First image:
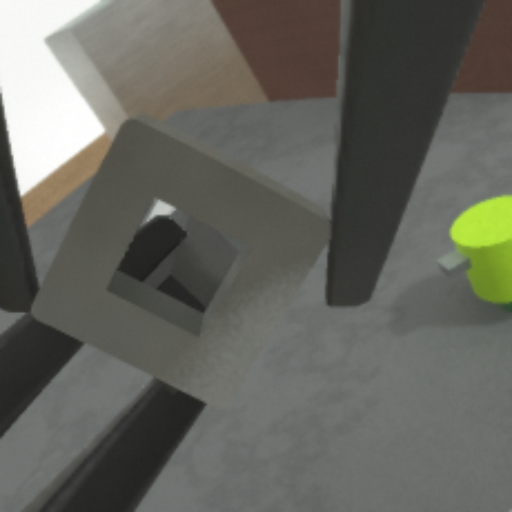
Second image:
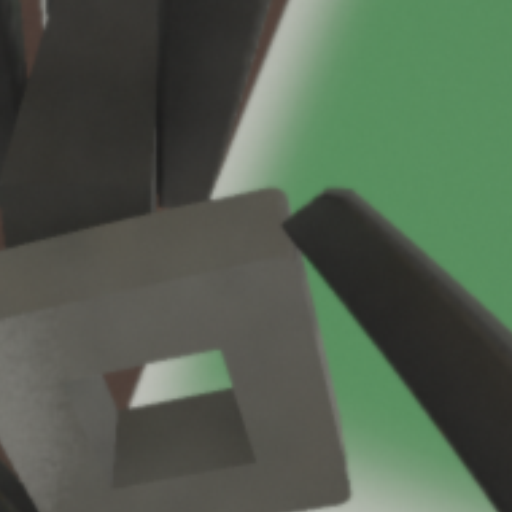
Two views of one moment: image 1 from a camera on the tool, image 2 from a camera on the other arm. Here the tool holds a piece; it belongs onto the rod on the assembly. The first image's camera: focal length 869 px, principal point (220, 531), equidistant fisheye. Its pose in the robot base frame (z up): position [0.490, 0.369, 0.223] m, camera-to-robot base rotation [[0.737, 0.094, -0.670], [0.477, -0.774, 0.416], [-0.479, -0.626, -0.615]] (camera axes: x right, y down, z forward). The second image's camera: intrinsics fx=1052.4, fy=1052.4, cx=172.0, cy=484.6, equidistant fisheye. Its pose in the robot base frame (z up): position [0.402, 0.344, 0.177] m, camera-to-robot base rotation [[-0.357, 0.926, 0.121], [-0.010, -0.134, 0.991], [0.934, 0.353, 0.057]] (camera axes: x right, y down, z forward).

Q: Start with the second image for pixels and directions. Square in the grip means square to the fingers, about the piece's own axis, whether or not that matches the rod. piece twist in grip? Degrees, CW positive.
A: +30°
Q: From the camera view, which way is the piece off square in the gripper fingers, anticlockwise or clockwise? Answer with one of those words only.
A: clockwise
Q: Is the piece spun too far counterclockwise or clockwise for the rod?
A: Counterclockwise
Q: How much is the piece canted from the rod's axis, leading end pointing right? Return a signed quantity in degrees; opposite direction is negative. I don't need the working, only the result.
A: 0
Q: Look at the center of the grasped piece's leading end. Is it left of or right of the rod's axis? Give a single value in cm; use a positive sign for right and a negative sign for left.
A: 0.90
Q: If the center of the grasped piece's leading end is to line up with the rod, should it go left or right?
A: Left
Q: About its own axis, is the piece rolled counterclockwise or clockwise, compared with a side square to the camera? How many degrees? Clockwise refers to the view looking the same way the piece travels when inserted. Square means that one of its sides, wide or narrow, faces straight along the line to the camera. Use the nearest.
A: 17° counterclockwise
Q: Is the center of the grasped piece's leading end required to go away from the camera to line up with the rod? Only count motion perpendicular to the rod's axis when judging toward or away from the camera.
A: No
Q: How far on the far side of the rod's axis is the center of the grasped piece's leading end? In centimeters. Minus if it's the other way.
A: 1.03
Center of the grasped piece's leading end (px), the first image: (183, 250)
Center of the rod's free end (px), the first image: (171, 336)
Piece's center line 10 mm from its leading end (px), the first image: (178, 266)
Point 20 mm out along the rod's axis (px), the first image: (159, 385)
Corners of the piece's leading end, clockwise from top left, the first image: (137, 109), (329, 211), (225, 382), (44, 292)
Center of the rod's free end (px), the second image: (77, 247)
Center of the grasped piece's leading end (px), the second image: (164, 345)
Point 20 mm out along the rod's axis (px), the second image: (58, 390)
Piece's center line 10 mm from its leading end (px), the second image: (162, 414)
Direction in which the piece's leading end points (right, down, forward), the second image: [0.01, -0.73, 0.68]
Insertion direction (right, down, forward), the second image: [0.01, -0.73, 0.68]
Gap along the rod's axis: 0.09 cm
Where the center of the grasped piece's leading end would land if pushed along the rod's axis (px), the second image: (164, 339)
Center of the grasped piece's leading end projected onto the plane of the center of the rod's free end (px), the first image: (183, 248)
